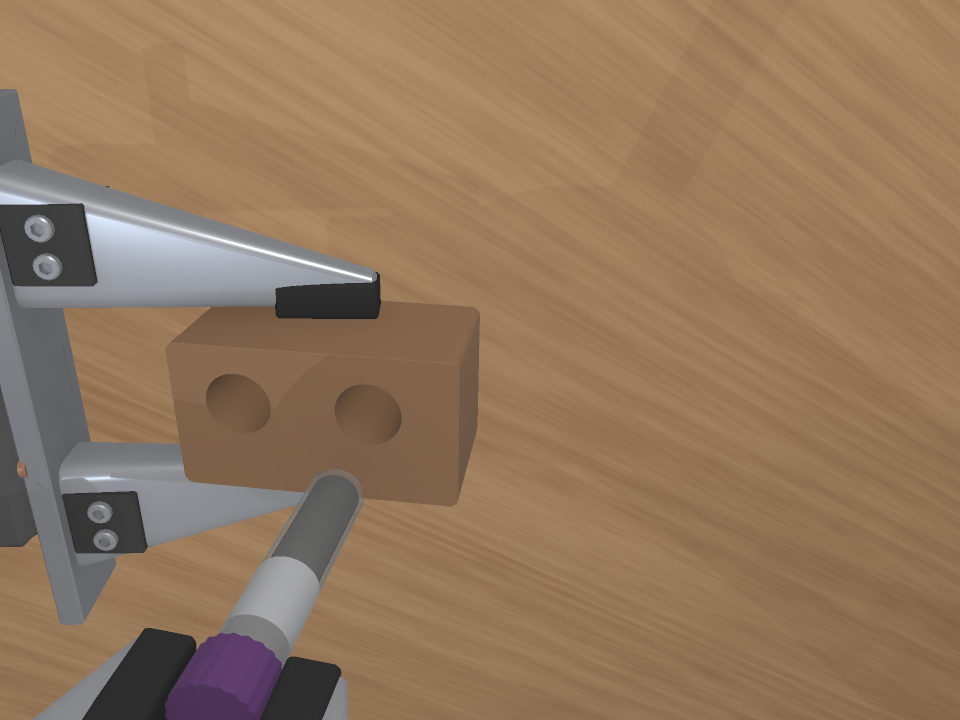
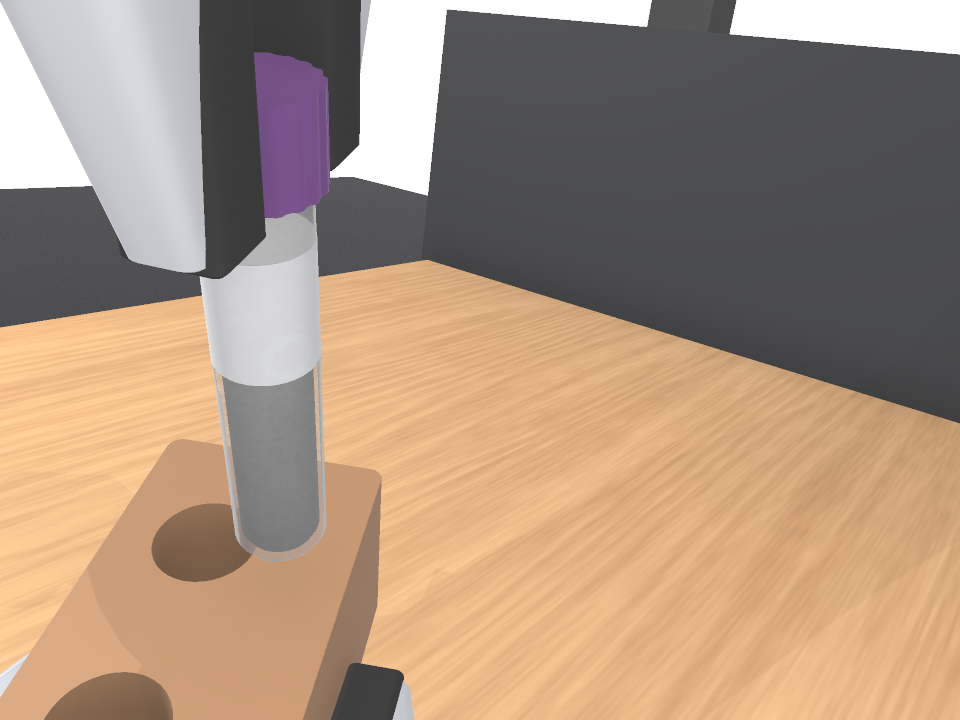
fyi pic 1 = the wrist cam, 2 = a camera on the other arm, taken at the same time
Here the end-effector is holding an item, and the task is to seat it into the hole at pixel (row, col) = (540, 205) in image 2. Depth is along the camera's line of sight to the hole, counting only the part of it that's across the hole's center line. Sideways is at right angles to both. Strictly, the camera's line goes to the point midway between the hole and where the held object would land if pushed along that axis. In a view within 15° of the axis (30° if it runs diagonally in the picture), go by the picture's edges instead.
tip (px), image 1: x=338, y=490
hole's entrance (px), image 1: x=368, y=414
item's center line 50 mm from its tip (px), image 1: x=233, y=681
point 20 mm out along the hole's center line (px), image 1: x=340, y=467
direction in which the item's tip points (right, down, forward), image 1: [0.16, -0.42, 0.90]
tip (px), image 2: x=281, y=529
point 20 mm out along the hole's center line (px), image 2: x=189, y=431
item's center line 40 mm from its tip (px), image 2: x=258, y=254
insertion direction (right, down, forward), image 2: [-0.09, 0.81, 0.58]
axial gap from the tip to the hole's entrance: 9.6 mm
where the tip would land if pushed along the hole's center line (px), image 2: x=284, y=578
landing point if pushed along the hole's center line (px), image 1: x=351, y=465
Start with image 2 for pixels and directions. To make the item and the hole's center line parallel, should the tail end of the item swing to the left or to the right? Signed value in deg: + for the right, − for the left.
1
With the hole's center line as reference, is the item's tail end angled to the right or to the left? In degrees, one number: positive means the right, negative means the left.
-1
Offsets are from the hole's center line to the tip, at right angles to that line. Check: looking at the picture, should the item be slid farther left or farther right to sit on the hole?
Farther left
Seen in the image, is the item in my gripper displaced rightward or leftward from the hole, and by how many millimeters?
Rightward, 9.6 mm
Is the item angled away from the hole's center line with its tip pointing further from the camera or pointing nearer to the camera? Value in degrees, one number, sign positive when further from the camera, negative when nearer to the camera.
1
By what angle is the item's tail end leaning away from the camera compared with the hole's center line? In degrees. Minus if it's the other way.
-1
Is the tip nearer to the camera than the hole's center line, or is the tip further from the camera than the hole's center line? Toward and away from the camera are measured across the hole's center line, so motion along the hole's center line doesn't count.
nearer
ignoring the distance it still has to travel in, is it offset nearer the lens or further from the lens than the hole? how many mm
nearer the lens, 9.0 mm
